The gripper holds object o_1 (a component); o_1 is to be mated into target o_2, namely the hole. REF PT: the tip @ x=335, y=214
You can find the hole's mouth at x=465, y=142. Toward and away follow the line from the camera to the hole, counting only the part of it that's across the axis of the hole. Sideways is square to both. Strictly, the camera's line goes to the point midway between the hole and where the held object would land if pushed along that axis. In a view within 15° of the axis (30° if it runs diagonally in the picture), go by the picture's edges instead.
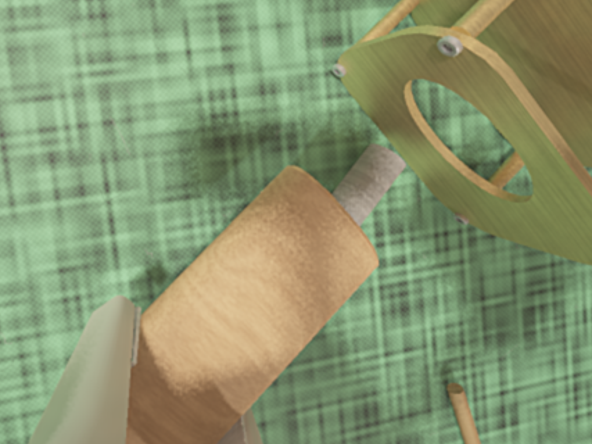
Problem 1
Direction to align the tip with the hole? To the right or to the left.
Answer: right
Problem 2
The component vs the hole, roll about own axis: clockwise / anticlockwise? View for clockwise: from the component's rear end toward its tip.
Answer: clockwise
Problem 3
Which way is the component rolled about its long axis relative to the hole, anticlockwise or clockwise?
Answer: clockwise
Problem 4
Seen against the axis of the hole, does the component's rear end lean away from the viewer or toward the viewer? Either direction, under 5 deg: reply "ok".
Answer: ok
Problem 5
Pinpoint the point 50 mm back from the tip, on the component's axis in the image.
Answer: x=203, y=354
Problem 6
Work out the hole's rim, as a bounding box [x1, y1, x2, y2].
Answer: [404, 79, 533, 202]
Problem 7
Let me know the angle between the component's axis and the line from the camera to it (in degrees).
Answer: 75.9 deg
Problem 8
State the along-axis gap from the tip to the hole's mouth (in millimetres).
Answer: 38.1 mm
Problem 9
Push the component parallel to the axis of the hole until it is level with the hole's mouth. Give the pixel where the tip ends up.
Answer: x=432, y=117
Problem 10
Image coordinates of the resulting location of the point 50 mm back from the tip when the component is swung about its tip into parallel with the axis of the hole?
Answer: x=200, y=348
